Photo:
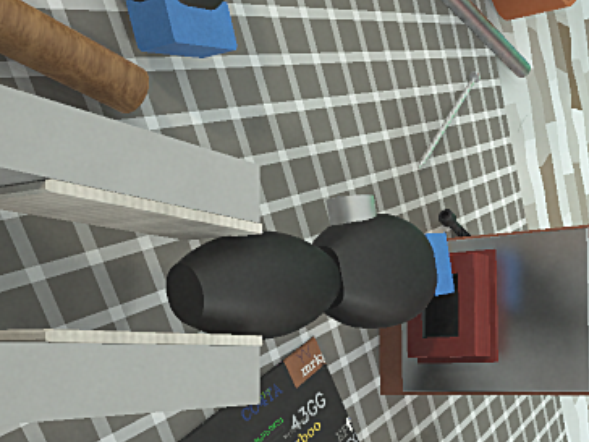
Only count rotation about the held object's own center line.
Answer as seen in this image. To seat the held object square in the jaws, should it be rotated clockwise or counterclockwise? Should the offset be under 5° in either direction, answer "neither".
neither

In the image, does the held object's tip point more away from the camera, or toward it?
Away
